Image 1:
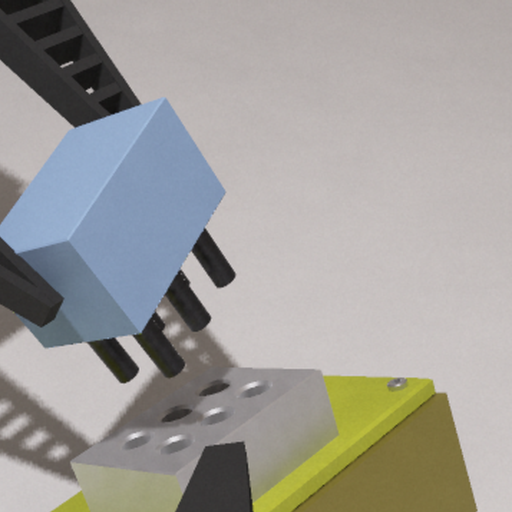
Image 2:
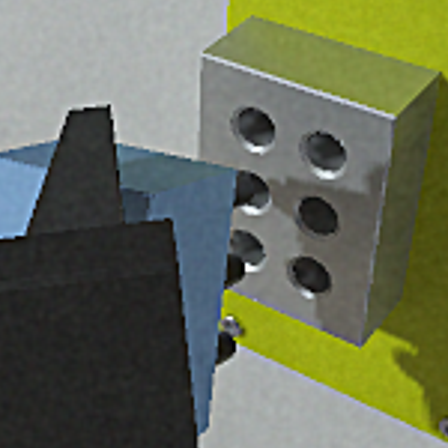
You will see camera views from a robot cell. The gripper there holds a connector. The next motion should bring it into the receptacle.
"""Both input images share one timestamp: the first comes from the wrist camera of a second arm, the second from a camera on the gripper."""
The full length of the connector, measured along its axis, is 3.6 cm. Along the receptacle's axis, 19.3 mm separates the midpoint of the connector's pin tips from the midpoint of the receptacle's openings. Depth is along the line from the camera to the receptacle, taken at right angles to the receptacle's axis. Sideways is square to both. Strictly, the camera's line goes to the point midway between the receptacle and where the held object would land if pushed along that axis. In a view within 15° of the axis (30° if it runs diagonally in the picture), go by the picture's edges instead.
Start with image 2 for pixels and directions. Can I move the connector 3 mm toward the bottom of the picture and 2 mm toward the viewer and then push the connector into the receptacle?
No. Tilt the connector's tail end 11° toward the bottom of the picture and 18° away from the viewer, pivoting on its leading end. Twist it 8° clockwise, as seen from its tail end. Then make that move, and slide it straight in.
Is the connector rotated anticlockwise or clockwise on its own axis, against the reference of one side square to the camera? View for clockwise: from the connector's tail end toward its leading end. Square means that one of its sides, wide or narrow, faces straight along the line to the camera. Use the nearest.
clockwise
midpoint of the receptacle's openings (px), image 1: (195, 414)
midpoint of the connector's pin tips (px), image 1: (177, 326)
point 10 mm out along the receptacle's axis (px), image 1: (180, 370)
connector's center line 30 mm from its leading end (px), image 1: (87, 205)
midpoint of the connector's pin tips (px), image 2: (195, 259)
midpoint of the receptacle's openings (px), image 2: (282, 205)
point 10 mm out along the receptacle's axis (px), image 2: (249, 236)
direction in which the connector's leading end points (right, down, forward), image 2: [0.58, -0.16, 0.80]
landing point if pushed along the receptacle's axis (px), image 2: (261, 197)
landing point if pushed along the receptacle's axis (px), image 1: (207, 415)
